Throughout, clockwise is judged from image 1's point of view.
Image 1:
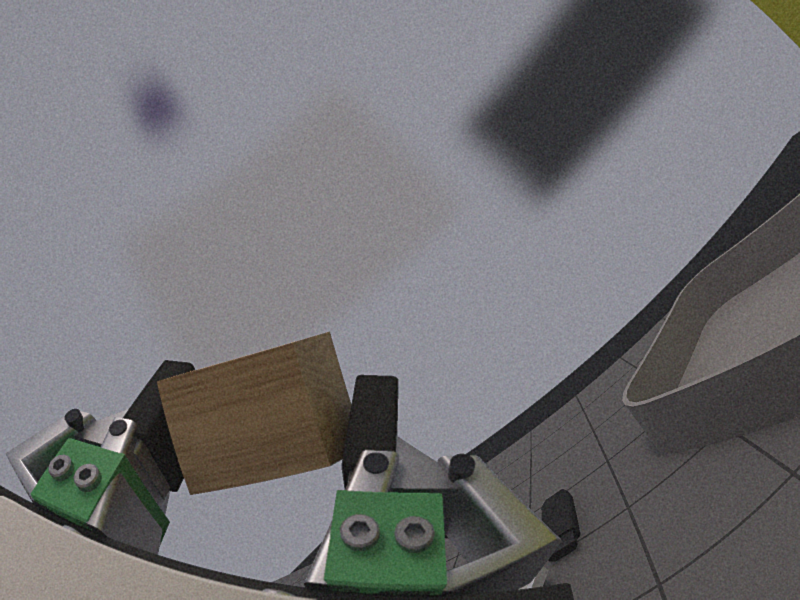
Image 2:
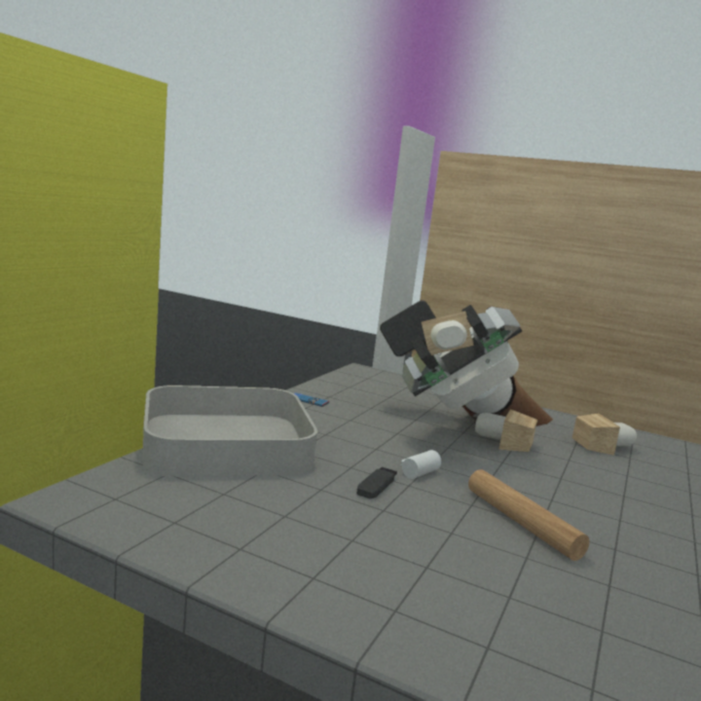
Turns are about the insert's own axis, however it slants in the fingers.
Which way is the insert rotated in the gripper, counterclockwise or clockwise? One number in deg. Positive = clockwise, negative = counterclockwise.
-19
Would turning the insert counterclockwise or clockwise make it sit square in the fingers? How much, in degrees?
clockwise, 19°
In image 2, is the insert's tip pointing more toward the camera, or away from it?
toward
